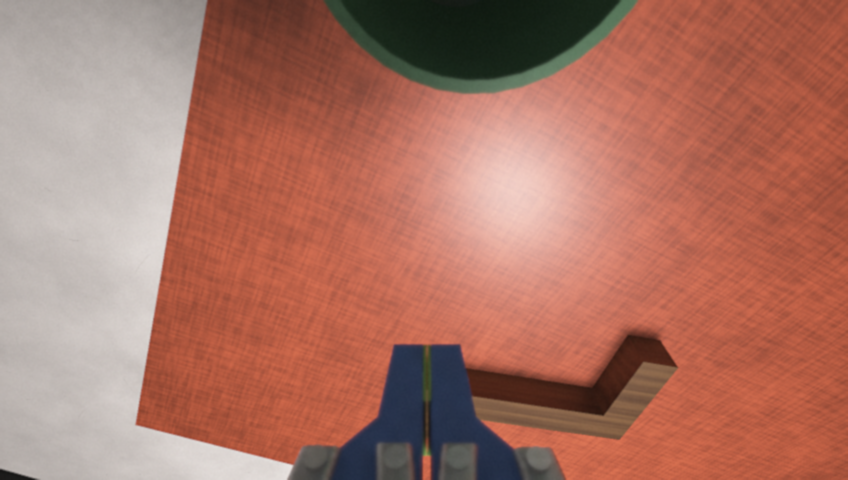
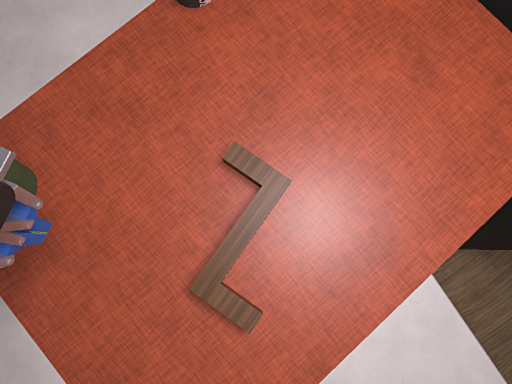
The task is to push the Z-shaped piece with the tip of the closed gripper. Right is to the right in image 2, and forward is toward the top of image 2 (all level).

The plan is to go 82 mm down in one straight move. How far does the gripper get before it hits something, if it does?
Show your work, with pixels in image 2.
Path of the gripper's tip: (34, 227) to (83, 232)
Height above the table: 110 mm to 29 mm
Nothing is in the way.
Answer: All the way
